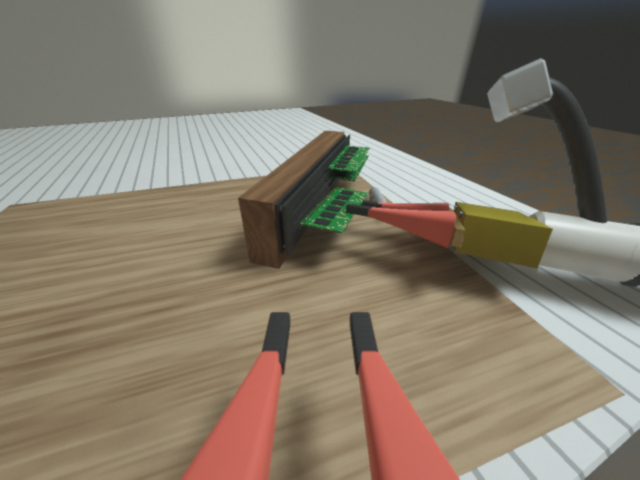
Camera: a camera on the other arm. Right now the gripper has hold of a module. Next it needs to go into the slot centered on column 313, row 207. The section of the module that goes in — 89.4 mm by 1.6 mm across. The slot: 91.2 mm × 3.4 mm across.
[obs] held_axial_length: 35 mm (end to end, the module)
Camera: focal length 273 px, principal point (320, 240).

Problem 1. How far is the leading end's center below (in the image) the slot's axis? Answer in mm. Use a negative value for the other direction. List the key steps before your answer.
Leading end at (319, 203), slot at (313, 207)
Gap along the axis ≈ 7.8 mm
Pushed straight in, it lands at (311, 202)
Its miss has a component of 5.5 px up in the image
Scale that way ≈ 1.07 px/mm
Offset = 5.5 / 1.07 = 5.1 mm
Answer: -5.1
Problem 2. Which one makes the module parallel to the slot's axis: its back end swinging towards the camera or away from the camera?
away
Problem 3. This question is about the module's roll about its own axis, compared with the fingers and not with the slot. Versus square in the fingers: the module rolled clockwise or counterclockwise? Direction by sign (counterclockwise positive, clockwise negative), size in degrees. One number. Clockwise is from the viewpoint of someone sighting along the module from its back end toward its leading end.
14
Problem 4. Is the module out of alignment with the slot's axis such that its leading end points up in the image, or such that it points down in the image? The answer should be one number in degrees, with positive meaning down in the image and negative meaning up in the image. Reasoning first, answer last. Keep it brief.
Leading end at (319, 203)
20 mm back along its center line: (340, 207)
If it were straight, that would be at (340, 206)
The difference has a component of 0.7 px down in the image
At about 1.11 px/mm, that's 0.7 / 1.11 = 0.6 mm
Its back end leans asin(0.6 / 20) = 2° that way, so its leading end points up in the image
Answer: -2
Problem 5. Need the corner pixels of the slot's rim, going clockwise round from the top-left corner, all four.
(326, 187), (326, 190), (295, 233), (295, 230)
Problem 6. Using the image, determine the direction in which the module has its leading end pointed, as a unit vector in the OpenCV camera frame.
[-0.93, -0.21, 0.30]
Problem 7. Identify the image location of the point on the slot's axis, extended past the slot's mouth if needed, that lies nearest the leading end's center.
(320, 209)
